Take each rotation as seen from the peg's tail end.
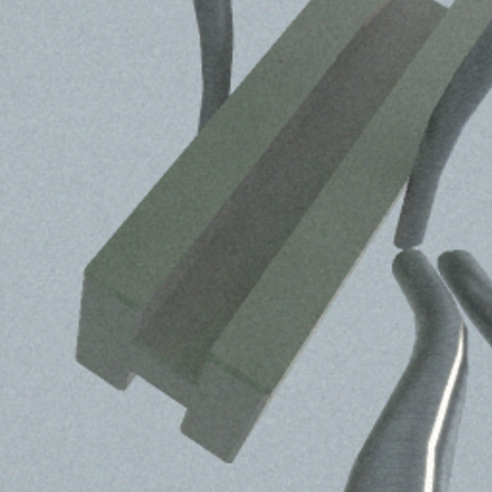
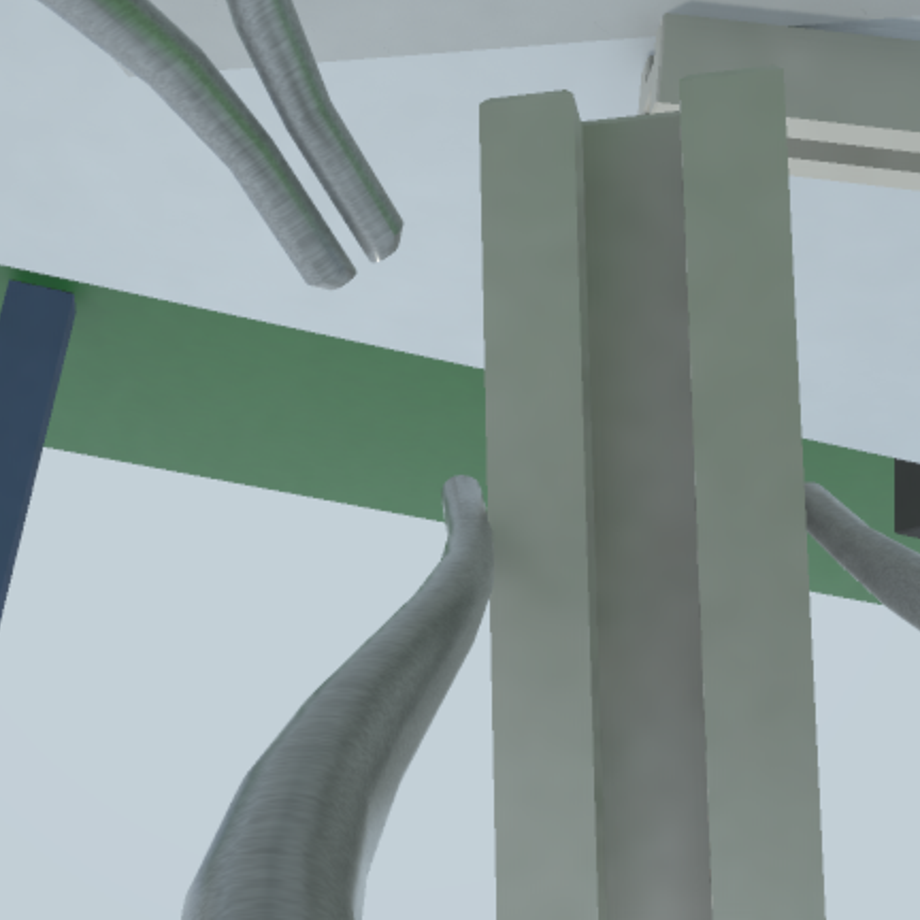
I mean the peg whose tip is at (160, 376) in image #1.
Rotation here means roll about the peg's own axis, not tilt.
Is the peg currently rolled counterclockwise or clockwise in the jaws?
Counterclockwise

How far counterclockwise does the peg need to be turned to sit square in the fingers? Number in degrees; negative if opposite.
-16.7
